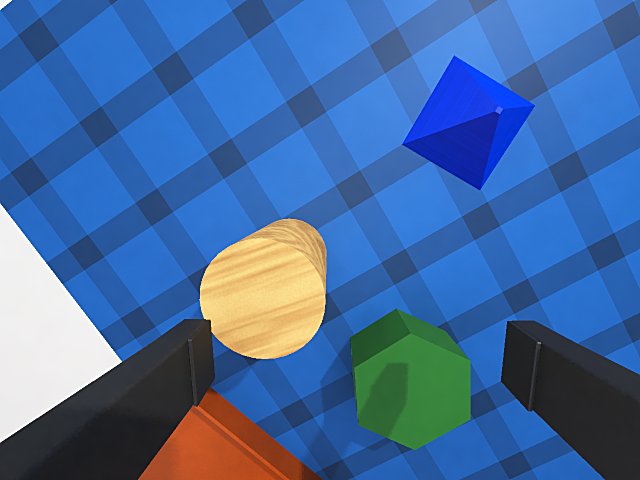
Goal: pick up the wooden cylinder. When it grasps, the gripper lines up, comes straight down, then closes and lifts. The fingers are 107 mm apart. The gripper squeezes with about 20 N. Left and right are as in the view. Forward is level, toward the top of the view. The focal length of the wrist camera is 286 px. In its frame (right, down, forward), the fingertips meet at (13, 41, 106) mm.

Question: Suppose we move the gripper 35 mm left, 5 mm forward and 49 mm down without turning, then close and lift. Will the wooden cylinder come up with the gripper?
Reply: Yes.
